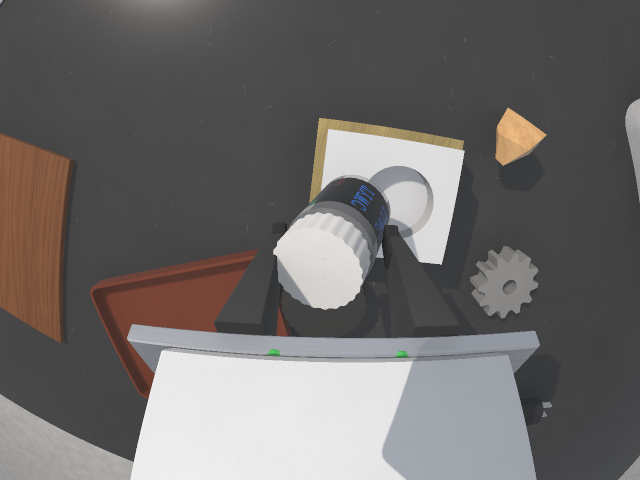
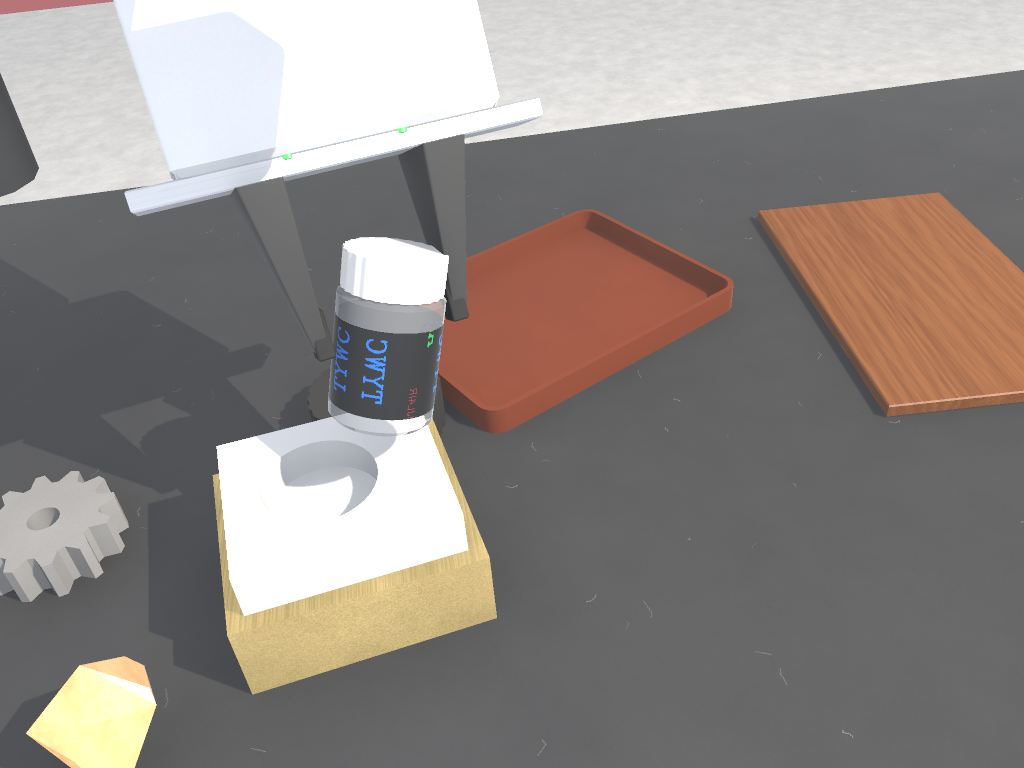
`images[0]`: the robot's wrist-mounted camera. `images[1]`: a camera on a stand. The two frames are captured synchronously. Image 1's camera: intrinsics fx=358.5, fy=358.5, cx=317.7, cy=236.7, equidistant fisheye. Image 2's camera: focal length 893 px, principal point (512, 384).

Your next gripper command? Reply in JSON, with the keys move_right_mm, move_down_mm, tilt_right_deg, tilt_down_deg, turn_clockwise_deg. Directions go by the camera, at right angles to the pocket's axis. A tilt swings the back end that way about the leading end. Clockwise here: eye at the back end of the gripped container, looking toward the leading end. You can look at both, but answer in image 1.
{"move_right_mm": 23.8, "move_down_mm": 1.2, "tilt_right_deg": 18, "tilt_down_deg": -10, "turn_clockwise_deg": 0}
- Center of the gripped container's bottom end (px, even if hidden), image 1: (355, 208)
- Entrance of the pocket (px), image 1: (397, 203)
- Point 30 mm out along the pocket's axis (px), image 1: (411, 217)
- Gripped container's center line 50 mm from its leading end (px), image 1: (320, 263)
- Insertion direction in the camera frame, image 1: [0.02, -0.30, 0.95]
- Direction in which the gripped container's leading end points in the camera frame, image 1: [0.32, -0.45, 0.83]
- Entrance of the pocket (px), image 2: (319, 479)
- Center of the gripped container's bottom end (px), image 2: (380, 416)
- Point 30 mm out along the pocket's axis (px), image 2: (299, 409)
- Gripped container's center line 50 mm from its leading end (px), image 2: (394, 266)
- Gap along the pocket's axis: 18 mm
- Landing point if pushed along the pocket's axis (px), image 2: (388, 457)
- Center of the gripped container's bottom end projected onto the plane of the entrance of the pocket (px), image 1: (352, 200)
